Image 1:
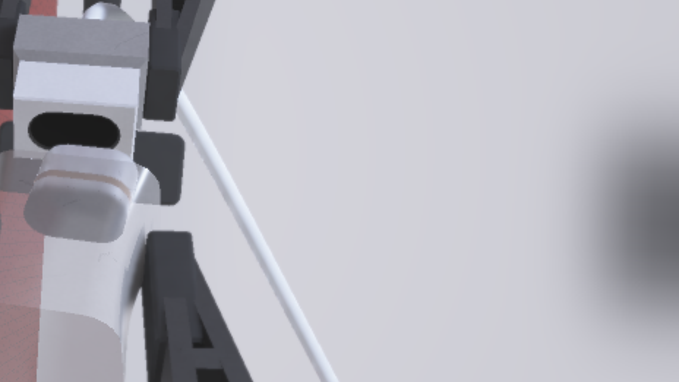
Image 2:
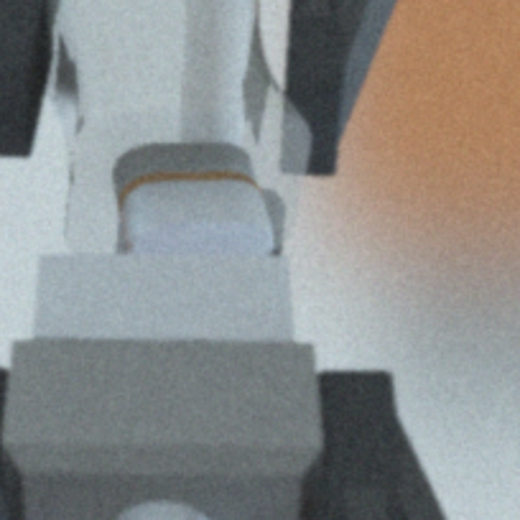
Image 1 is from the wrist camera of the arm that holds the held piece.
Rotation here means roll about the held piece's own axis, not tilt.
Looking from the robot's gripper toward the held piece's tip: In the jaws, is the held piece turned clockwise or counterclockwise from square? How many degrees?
6° counterclockwise
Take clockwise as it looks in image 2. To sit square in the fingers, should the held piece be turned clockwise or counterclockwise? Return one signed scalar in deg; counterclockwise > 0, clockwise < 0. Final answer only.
6
